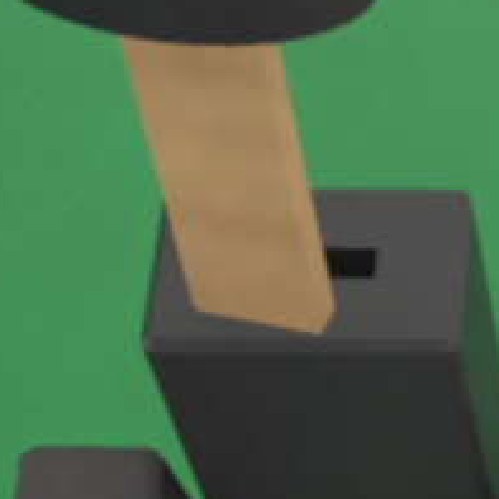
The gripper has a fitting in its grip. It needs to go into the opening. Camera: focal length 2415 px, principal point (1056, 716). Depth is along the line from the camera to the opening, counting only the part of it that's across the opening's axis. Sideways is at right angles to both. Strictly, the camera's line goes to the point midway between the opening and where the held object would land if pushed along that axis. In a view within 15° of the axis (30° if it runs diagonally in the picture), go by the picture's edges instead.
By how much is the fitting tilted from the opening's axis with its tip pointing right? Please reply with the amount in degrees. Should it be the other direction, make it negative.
-3
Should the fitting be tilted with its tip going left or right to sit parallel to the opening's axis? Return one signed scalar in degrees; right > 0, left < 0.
+3
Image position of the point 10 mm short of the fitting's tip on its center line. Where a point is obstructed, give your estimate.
(214, 105)
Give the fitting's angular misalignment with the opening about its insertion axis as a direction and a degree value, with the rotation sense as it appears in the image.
clockwise 15 deg
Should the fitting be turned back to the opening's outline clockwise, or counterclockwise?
counterclockwise
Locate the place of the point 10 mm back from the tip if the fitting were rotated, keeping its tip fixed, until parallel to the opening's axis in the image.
(207, 132)
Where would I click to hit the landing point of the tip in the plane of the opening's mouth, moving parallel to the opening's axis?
(276, 346)
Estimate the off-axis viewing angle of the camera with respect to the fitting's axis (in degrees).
48 deg
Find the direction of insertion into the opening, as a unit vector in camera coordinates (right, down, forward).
[-0.08, 0.49, 0.87]
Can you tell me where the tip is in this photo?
(265, 311)
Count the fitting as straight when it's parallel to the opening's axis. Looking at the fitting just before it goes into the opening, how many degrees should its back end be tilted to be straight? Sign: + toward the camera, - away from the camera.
+7°
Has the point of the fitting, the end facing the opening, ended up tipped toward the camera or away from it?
Toward the camera
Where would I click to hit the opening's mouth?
(308, 262)
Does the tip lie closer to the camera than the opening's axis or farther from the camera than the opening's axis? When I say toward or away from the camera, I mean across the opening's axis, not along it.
closer
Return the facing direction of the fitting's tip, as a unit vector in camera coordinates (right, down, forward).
[-0.08, 0.61, 0.79]
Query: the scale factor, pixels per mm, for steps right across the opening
25.2
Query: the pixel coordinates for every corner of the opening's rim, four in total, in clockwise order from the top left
(241, 246), (378, 247), (375, 278), (236, 277)
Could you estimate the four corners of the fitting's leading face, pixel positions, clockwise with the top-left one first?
(208, 287), (335, 312), (323, 335), (194, 310)
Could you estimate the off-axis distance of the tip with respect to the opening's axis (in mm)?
4.4 mm
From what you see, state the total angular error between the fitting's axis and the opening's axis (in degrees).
8 deg
